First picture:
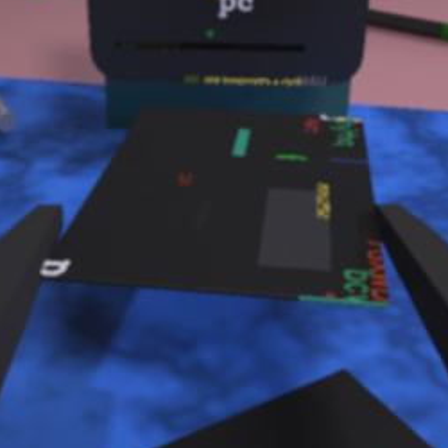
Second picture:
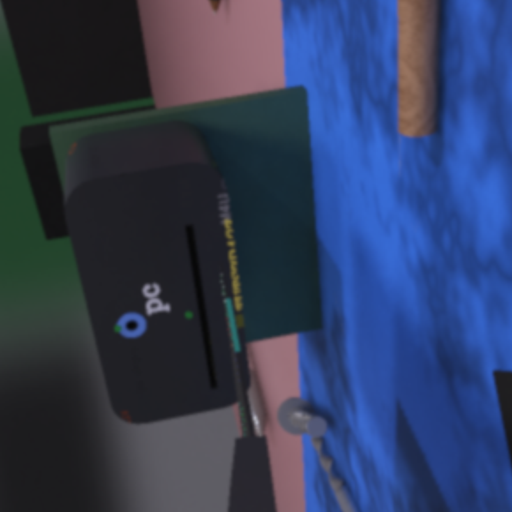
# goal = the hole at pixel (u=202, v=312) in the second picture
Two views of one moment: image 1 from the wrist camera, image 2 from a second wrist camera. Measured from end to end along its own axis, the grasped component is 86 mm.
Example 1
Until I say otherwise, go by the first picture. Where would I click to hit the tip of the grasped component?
(252, 112)

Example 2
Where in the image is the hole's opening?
(209, 46)

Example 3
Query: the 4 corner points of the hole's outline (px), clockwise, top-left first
(116, 41), (304, 44), (303, 52), (116, 48)

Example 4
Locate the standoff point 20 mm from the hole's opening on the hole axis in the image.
(206, 69)

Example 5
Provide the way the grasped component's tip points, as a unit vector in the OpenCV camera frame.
[0.14, -0.39, 0.91]

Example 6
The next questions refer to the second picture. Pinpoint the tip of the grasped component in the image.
(233, 358)

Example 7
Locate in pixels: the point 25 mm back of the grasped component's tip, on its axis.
(247, 435)

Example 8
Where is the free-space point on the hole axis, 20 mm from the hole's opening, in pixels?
(213, 350)

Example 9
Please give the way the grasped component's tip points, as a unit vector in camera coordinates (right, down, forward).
[-0.11, -0.58, 0.81]

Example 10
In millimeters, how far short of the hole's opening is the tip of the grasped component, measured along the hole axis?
42 mm

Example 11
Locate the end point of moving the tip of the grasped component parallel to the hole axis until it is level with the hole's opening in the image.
(207, 272)

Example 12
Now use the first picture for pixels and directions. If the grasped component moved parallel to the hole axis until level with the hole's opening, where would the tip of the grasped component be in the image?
(251, 57)

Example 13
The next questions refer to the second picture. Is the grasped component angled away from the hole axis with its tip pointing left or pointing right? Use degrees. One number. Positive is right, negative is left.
5

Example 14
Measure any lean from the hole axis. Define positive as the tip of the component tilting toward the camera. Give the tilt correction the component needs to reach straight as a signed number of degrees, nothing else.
-4

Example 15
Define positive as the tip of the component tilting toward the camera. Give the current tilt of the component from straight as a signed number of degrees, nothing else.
4

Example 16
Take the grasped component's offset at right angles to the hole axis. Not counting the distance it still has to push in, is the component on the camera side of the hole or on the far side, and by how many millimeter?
On the camera side, 12 mm.

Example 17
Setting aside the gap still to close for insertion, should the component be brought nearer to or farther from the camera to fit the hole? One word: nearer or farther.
farther

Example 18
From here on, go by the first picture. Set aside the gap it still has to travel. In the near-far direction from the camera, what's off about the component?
It's too far from the camera.
